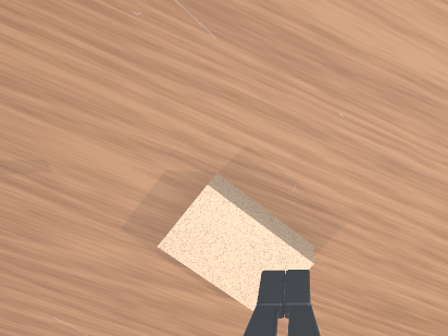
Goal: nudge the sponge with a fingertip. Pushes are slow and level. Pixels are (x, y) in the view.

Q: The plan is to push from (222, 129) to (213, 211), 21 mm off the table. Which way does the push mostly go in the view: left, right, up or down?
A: down

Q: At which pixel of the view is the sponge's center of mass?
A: (240, 245)

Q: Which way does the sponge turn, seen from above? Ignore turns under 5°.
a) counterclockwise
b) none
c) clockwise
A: a
